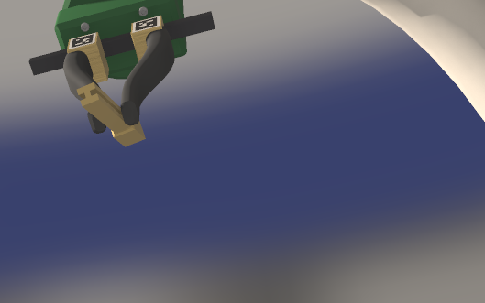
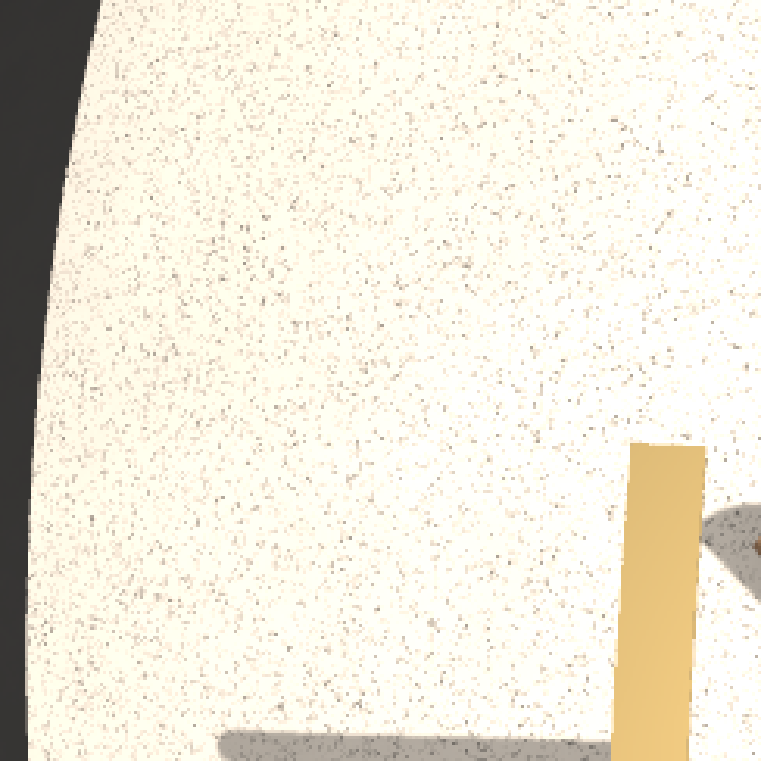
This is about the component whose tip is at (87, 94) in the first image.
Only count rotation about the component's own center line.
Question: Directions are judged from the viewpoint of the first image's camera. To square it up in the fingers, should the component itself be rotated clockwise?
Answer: yes
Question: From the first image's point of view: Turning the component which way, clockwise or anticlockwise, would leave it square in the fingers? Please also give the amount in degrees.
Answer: 8° clockwise
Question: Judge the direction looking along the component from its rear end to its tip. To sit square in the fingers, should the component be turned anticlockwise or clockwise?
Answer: anticlockwise
